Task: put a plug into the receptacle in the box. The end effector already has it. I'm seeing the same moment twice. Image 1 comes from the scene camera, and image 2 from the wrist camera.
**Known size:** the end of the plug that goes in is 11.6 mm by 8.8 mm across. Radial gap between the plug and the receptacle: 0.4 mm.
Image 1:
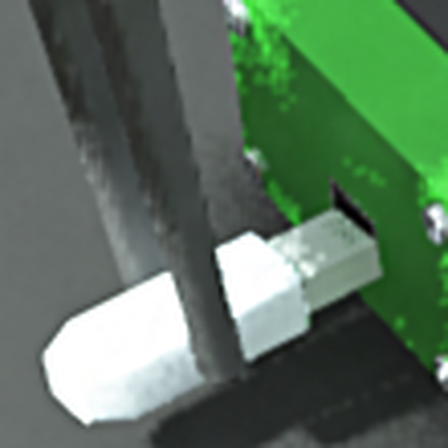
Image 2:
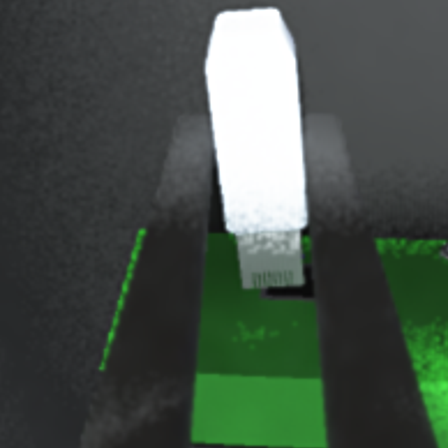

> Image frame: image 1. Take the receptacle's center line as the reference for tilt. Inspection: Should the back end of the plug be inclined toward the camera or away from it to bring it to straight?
The back end should be inclined 3° away from the camera.
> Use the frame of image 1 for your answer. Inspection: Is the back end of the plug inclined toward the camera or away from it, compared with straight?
The back end is inclined 3° toward the camera.
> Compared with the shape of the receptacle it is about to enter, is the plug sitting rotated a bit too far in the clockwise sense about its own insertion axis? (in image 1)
No
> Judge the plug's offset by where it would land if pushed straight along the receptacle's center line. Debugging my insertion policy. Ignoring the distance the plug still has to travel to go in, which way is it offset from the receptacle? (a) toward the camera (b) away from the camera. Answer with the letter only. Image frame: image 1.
a
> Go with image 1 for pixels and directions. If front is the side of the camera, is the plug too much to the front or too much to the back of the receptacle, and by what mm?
Too much to the front, 3.7 mm.
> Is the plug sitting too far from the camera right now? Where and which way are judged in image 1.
No
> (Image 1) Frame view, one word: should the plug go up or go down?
up
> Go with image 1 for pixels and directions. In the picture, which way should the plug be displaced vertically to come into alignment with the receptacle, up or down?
Up
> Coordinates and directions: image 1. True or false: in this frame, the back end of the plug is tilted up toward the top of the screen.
False
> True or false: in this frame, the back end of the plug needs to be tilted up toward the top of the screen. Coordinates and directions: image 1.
True
